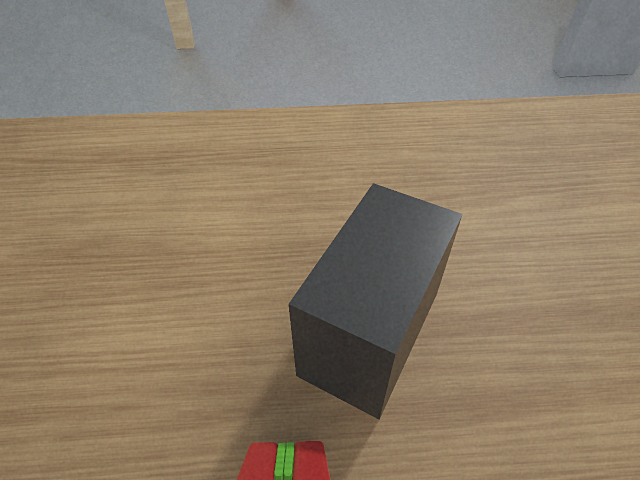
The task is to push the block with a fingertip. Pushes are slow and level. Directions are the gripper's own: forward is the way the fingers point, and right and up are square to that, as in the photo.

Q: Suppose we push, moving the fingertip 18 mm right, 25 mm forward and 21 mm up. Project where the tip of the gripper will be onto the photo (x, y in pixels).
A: (341, 364)

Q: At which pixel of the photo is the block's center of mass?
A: (376, 298)

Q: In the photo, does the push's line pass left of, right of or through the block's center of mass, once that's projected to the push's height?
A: Through it

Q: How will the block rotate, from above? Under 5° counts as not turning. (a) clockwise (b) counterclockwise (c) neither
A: c

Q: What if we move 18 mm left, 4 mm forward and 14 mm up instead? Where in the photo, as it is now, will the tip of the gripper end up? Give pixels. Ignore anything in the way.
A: (227, 418)

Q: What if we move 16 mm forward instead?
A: (289, 437)
